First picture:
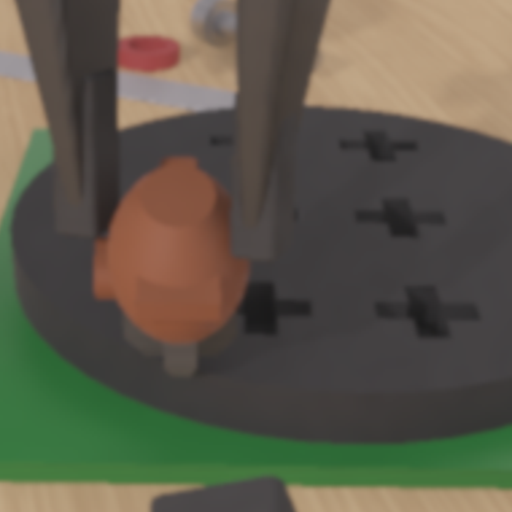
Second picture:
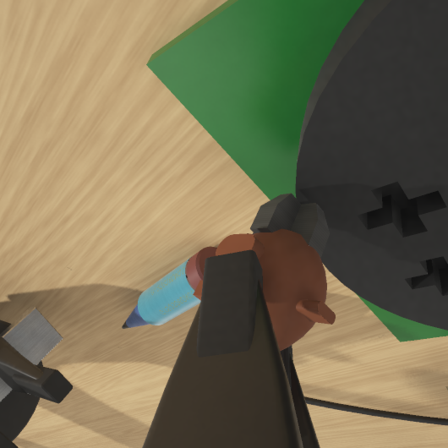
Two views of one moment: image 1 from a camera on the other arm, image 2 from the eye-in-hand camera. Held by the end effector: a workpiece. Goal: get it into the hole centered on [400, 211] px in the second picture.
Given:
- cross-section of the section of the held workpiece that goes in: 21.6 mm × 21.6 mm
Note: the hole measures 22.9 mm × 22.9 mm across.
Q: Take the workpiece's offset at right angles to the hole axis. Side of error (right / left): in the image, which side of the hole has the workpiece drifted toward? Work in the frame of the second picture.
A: Left
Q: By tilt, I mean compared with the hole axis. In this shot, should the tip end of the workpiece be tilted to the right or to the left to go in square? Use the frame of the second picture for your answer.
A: It should be tilted to the left.
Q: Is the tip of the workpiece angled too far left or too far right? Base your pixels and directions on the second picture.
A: Too far right
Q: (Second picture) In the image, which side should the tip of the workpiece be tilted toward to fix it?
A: Left
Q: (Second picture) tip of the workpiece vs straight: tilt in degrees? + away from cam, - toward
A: -7°
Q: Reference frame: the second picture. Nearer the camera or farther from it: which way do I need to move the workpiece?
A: Farther from it.
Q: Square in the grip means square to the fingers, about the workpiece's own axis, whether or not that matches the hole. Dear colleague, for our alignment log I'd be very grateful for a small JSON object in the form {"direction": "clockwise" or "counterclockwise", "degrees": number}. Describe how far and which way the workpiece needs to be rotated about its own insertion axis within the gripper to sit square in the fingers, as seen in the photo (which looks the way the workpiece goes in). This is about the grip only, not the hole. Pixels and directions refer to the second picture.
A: {"direction": "clockwise", "degrees": 20}
